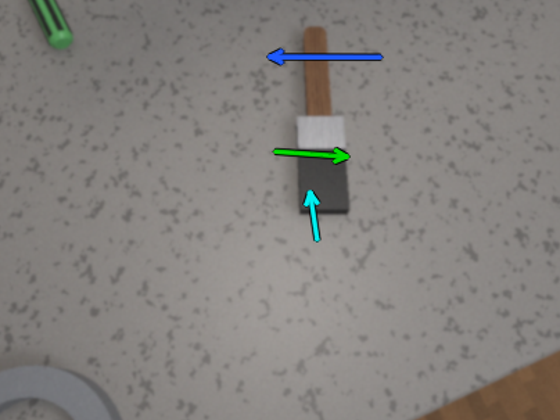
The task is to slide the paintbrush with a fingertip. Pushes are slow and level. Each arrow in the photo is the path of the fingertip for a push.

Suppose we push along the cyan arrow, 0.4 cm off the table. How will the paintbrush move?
It slides along with almost no turn.
